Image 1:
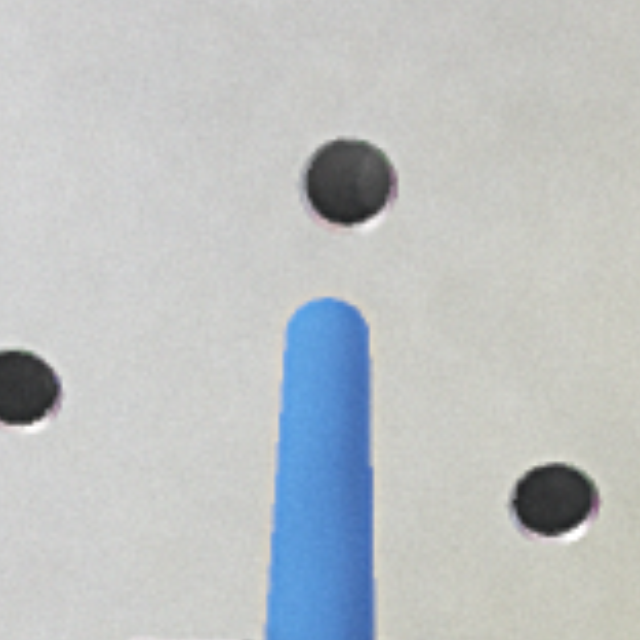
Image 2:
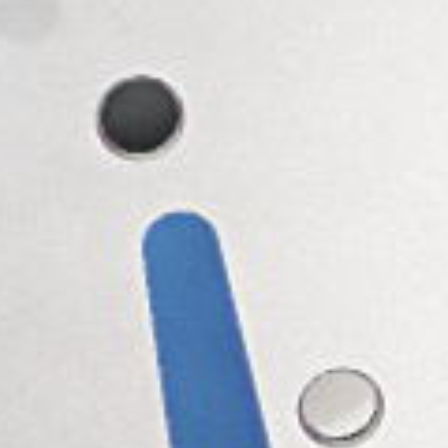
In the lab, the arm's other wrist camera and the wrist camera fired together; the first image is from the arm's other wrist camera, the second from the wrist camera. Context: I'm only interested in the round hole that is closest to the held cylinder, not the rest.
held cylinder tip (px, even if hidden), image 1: [327, 334]
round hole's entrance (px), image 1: [348, 187]
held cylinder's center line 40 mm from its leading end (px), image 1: [321, 600]
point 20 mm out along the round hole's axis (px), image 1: [344, 270]
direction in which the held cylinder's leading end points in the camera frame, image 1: [0.02, -0.52, 0.85]
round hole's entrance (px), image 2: [140, 118]
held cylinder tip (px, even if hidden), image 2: [180, 245]
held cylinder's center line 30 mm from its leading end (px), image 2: [213, 416]
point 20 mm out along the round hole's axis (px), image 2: [155, 189]
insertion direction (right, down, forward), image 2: [-0.01, -0.19, 0.98]
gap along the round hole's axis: 33.2 mm
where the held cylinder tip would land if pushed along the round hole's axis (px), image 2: [151, 118]
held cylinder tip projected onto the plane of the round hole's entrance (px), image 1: [335, 187]
